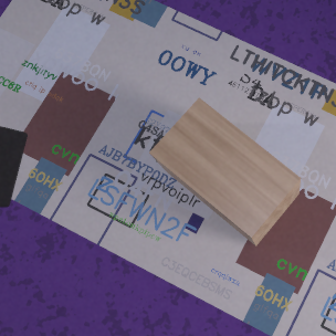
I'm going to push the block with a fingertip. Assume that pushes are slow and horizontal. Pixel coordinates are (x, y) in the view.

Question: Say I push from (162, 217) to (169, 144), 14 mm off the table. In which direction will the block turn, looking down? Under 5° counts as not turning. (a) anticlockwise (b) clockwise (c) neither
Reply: b
